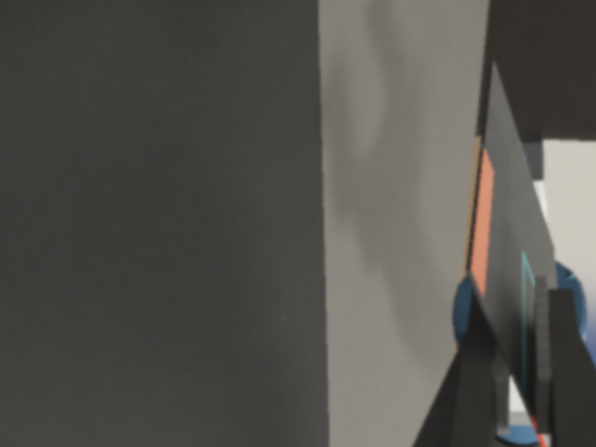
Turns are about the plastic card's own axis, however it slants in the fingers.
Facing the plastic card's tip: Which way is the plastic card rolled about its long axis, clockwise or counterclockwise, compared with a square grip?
Clockwise
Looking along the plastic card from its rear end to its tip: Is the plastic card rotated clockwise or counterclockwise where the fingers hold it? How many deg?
16.9° counterclockwise
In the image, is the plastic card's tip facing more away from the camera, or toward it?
Away
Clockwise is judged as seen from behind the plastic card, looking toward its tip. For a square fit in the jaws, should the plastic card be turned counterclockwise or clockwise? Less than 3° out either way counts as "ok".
Clockwise
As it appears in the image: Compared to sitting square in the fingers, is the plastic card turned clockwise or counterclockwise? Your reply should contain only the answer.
Counterclockwise
